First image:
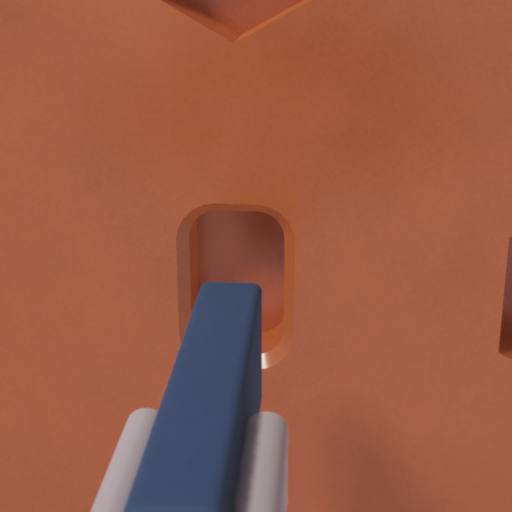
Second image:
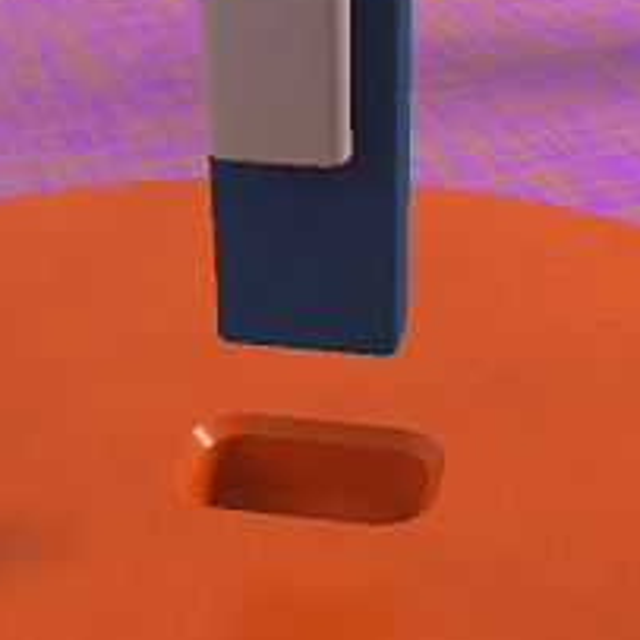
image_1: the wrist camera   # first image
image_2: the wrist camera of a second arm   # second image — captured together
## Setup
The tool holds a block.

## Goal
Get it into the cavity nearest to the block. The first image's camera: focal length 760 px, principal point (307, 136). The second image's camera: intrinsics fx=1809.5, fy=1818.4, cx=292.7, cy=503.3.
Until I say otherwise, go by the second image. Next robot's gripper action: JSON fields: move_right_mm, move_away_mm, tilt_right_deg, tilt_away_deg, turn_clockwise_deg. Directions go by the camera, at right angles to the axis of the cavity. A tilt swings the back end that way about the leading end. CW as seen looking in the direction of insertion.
{"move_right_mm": -0.8, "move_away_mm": 2.0, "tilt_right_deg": 0, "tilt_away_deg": 0, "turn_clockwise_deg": 0}
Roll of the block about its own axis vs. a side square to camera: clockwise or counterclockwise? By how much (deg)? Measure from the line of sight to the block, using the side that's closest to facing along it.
Clockwise, 12°
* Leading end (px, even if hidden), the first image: (232, 341)
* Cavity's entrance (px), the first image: (235, 289)
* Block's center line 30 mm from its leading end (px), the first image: (202, 475)
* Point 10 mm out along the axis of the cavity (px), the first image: (229, 316)
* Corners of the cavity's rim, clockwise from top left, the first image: (186, 213), (284, 215), (282, 360), (190, 358)
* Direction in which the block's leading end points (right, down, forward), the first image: [0.02, -0.27, 0.96]
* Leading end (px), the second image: (313, 332)
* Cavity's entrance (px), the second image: (309, 466)
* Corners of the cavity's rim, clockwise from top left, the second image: (213, 417), (435, 440), (413, 520), (178, 494)
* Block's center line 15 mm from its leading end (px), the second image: (311, 214)
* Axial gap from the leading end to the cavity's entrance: 20 mm
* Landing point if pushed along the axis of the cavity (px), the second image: (315, 475)
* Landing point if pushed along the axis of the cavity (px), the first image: (245, 283)
